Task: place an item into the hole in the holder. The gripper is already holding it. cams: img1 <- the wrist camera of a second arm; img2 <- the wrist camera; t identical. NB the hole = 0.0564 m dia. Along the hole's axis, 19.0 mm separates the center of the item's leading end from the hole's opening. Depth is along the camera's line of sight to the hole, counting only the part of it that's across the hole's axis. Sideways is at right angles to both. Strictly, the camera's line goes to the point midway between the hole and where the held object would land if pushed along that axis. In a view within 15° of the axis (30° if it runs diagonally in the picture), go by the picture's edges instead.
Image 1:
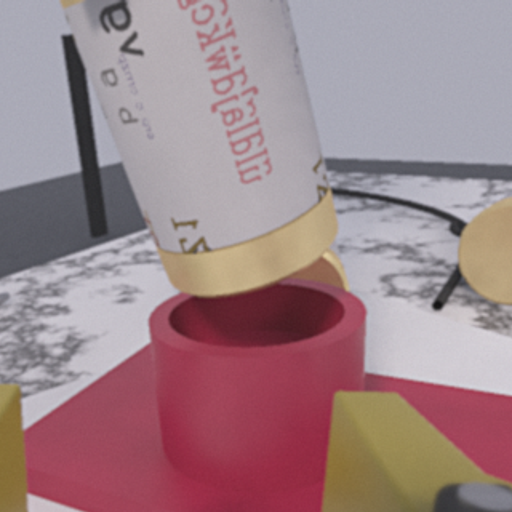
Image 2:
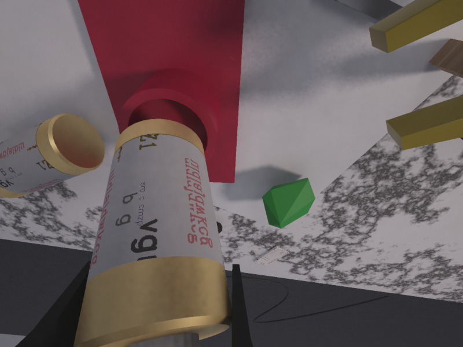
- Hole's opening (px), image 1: (255, 311)
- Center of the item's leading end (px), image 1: (252, 254)
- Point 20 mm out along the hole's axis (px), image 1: (252, 251)
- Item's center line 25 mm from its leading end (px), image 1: (228, 178)
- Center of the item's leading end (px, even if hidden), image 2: (161, 152)
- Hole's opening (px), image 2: (168, 137)
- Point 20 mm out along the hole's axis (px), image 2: (161, 153)
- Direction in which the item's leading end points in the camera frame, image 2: [-0.19, -0.74, 0.64]
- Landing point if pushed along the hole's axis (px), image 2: (168, 137)
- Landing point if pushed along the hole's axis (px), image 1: (254, 311)
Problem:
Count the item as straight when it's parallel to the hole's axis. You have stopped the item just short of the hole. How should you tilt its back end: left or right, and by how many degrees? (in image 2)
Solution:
Left, 15°
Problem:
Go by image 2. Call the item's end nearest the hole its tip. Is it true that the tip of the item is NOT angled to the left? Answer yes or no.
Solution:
no
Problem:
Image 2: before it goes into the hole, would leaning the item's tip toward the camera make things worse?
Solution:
yes
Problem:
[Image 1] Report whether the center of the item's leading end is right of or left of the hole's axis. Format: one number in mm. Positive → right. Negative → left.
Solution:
-0.1
